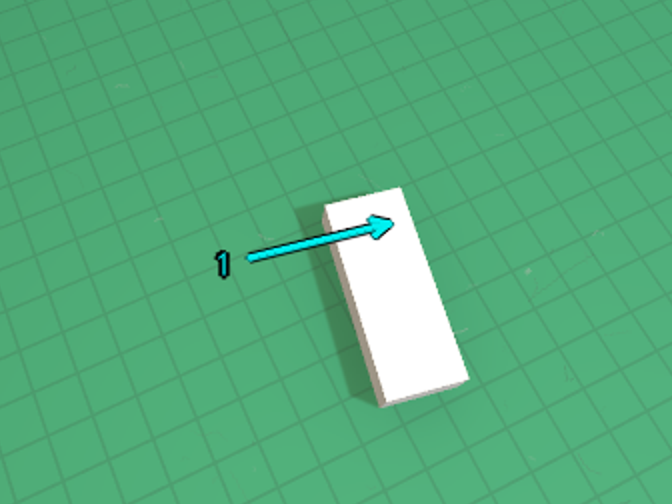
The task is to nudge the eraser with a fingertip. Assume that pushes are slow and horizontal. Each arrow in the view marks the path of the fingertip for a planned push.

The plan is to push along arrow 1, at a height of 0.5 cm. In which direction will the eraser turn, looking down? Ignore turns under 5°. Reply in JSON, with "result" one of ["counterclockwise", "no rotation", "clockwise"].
{"result": "clockwise"}
